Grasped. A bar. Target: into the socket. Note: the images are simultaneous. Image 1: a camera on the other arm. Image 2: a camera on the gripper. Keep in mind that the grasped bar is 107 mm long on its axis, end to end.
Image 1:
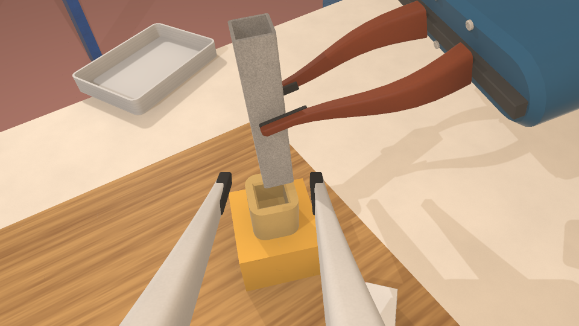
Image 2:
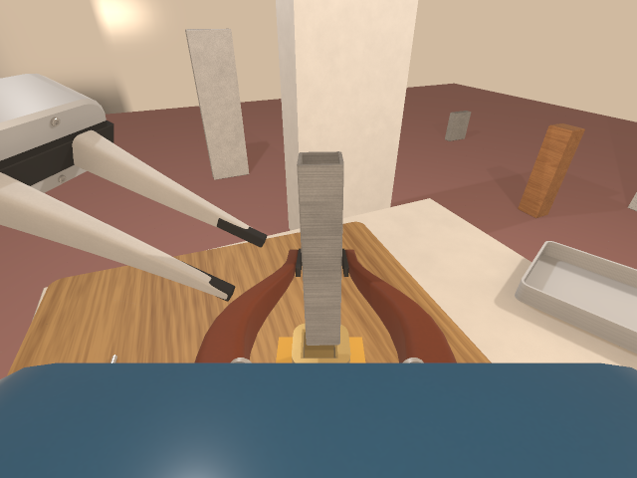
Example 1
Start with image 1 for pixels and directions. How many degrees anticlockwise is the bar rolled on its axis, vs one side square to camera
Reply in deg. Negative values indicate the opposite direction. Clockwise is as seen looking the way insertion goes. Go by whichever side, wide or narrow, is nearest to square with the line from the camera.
+4

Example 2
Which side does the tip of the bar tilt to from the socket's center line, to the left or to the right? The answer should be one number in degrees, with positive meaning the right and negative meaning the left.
+3

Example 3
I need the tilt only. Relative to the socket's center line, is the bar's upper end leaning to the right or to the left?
left

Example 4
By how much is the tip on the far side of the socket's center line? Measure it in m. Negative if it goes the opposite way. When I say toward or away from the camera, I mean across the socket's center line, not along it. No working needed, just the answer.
+0.003

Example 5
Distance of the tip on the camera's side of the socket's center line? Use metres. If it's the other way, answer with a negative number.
-0.003

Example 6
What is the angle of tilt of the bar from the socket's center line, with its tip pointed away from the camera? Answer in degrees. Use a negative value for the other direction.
+1
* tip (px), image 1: x=276, y=174
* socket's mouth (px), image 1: x=271, y=193
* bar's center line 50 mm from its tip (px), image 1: x=266, y=119
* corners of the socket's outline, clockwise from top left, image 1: x=254, y=184, x=282, y=179, x=288, y=201, x=259, y=207
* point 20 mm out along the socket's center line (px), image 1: x=269, y=174
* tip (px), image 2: x=323, y=332
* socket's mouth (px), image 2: x=319, y=343
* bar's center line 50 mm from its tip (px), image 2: x=321, y=264
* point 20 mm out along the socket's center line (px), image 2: x=319, y=321
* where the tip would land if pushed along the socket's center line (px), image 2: x=322, y=349
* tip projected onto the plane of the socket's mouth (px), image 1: x=277, y=189
